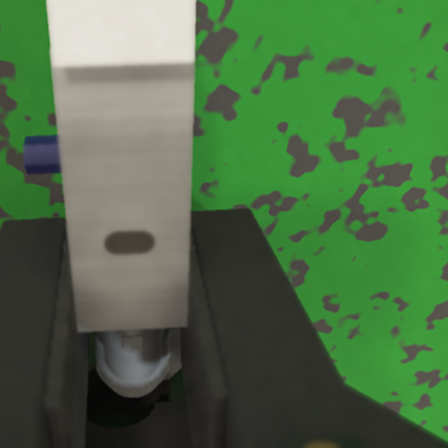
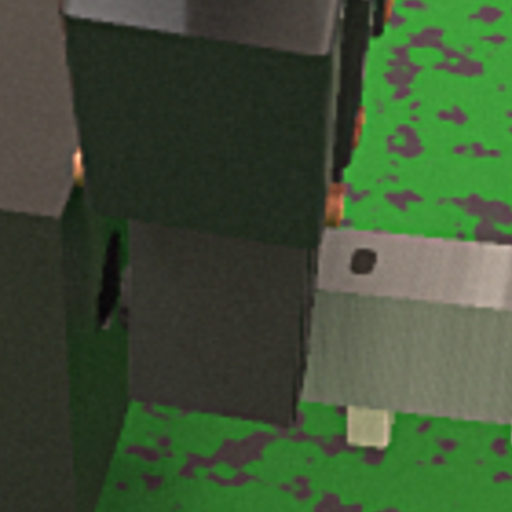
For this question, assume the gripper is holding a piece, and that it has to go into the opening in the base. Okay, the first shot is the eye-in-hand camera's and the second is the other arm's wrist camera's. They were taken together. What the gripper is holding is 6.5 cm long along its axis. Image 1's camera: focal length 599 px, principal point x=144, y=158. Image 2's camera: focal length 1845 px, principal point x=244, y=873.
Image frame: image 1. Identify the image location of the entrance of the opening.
x=117, y=390

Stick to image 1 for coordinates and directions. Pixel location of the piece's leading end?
x=133, y=375

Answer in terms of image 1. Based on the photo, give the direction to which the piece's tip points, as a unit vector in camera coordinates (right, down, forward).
[0.01, 0.87, 0.50]

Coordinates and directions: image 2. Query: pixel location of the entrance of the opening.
x=111, y=278

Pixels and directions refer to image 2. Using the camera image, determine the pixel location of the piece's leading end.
x=126, y=294

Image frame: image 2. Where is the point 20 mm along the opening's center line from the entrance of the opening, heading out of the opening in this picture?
x=257, y=300

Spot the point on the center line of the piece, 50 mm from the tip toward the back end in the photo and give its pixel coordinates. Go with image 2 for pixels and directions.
x=500, y=335

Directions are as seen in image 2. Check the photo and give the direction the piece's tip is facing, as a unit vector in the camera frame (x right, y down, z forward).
[-0.98, -0.14, 0.12]

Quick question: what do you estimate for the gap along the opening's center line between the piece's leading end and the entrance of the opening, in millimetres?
2.6 mm

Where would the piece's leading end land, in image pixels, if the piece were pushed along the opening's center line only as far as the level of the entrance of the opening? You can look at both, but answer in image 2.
x=107, y=291

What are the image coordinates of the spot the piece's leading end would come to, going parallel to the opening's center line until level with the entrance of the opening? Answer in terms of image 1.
x=134, y=388

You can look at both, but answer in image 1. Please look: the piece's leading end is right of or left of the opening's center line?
right

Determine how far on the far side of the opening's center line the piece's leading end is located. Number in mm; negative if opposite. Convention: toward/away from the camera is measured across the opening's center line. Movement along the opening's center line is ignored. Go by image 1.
+0.1

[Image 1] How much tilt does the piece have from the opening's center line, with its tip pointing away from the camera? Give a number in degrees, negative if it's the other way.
+3

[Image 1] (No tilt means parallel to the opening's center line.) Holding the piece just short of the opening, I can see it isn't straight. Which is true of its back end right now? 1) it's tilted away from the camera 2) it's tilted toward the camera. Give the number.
2
